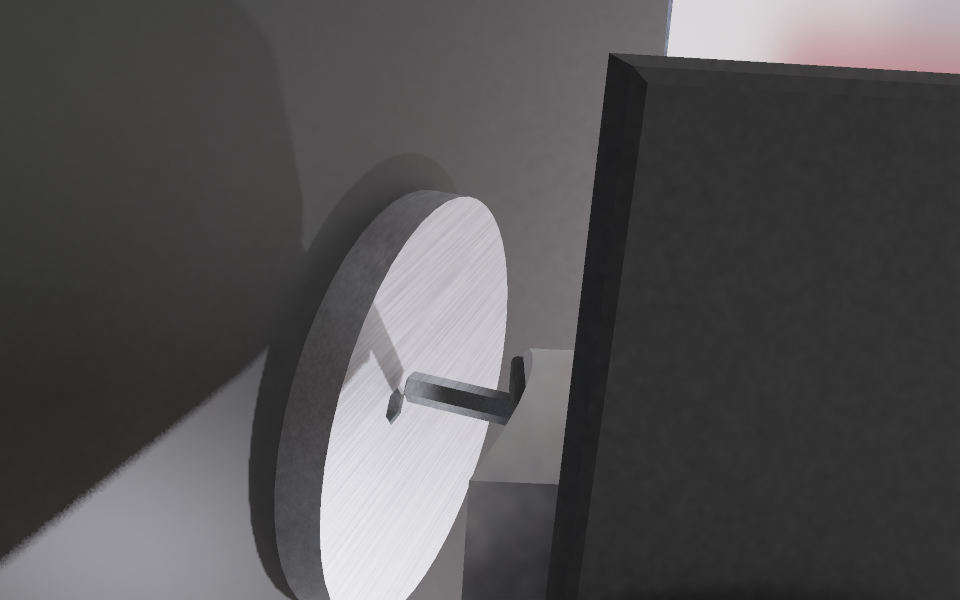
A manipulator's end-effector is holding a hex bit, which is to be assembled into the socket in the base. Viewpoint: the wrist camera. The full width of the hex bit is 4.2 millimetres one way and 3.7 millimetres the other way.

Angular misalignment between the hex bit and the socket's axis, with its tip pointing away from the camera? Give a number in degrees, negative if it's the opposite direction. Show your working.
If it were straight, the hex bit would be seen about 68° from end-on
It's seen about 69° from end-on
Its back end leans 69 - 68 = 1° further from the camera, so its tip points nearer to the camera
So: -1
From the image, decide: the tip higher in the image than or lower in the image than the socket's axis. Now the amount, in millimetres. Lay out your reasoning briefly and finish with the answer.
Tip at x=409, y=386, socket at x=395, y=405
Gap along the axis ≈ 1.4 mm
Pushed straight in, it lands at x=399, y=383
Its miss has a component of 21.9 px toward the top of the picture
Scale that way ≈ 7.38 px/mm
Offset = 21.9 / 7.38 = 3.0 mm
So: higher, 3.0 mm
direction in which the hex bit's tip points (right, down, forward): [-0.94, -0.18, 0.30]
